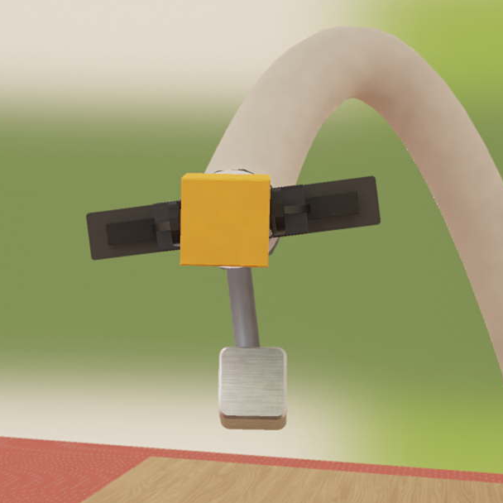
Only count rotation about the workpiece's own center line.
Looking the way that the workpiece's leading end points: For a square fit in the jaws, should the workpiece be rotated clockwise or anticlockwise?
Clockwise
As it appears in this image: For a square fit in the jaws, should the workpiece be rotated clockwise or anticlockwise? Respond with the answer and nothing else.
Anticlockwise
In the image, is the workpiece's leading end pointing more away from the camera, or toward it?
Toward
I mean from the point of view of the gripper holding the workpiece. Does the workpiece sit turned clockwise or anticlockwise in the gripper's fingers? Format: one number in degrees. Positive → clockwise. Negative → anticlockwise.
-8
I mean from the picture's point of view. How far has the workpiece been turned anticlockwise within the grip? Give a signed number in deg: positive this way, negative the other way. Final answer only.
-8
